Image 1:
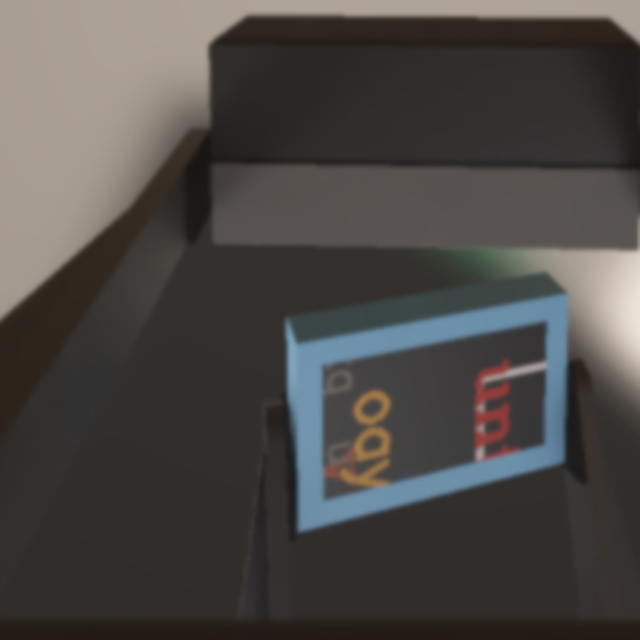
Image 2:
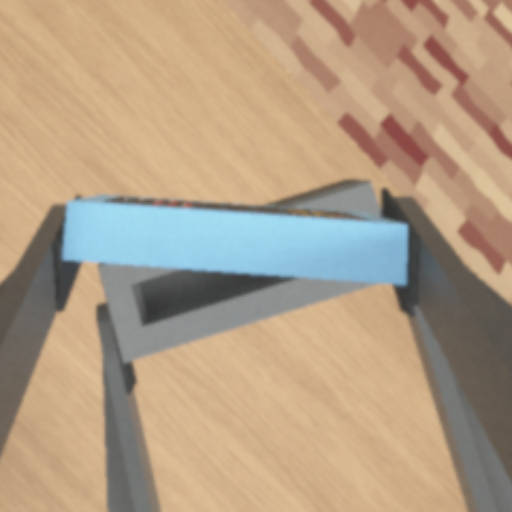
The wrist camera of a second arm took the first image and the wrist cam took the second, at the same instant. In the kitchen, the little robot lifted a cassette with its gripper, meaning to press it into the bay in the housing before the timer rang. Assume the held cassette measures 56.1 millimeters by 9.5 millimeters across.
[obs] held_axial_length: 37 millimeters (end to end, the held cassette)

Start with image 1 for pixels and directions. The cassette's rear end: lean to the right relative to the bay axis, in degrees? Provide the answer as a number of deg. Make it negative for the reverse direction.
0.1

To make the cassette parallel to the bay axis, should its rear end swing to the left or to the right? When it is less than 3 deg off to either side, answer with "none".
none

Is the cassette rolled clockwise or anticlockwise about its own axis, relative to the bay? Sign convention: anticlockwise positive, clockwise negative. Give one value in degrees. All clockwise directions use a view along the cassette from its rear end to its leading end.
-20.6

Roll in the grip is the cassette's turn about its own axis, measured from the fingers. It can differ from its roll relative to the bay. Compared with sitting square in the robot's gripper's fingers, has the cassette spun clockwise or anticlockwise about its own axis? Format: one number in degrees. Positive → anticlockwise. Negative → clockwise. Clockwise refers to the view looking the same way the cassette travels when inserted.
-5.1

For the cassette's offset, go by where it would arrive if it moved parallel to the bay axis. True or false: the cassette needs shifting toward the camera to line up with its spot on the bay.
True

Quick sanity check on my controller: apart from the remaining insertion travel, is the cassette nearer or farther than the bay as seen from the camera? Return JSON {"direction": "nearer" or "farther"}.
{"direction": "farther"}

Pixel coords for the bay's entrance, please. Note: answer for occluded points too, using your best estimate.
(425, 217)

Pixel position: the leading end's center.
(431, 304)

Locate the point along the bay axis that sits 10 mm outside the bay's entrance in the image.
(425, 270)

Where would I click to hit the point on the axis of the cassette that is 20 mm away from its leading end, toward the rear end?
(431, 399)

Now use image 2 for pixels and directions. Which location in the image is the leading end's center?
(230, 225)

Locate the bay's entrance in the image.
(248, 270)

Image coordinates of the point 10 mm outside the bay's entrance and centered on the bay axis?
(250, 276)

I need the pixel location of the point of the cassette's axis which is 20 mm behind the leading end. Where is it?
(232, 233)

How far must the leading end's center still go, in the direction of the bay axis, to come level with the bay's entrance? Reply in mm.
23.9 mm

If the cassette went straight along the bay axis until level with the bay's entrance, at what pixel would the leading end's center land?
(228, 218)

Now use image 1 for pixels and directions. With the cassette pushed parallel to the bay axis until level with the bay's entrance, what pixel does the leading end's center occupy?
(432, 188)

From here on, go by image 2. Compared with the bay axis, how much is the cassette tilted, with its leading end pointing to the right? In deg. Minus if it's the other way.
0.1
